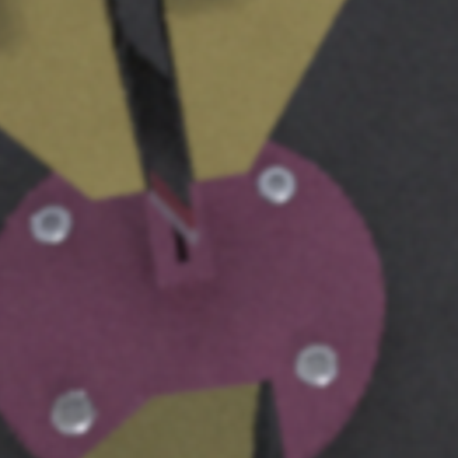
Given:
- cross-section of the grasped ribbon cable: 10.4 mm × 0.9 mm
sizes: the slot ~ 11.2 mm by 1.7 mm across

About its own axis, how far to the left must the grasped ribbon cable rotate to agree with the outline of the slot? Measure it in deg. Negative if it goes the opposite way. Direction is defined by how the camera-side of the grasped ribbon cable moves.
29
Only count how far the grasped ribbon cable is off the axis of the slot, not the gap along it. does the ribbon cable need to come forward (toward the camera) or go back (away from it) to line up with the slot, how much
back, 1.8 mm
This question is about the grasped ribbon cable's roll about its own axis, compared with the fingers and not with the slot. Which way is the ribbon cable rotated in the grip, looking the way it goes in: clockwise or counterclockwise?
counterclockwise
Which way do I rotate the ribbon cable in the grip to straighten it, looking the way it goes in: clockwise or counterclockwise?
clockwise
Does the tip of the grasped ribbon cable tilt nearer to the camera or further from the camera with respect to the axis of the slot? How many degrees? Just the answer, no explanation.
Nearer, 4°
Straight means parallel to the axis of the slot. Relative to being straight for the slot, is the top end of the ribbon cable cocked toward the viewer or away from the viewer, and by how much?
Away from the viewer, 4°
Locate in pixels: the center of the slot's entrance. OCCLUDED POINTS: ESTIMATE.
(177, 230)
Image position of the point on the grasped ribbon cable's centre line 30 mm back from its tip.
(155, 102)
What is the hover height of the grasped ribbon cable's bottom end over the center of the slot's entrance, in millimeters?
6.1 mm
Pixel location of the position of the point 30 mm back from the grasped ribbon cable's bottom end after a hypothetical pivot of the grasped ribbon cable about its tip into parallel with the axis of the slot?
(154, 115)
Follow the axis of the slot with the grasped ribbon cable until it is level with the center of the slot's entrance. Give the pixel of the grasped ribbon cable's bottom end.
(178, 240)
